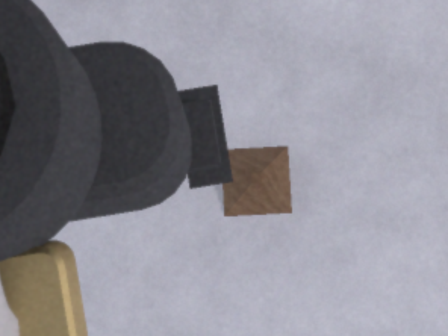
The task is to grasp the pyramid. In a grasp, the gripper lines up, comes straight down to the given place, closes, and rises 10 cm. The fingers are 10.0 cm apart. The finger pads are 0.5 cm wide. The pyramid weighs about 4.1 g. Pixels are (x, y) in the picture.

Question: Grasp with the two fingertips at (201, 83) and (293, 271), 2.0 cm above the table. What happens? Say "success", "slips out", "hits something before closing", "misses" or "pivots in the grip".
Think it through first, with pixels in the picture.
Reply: Way in: clear.
Between the pads: nothing. They close 0.5 cm short of it.
Answer: misses
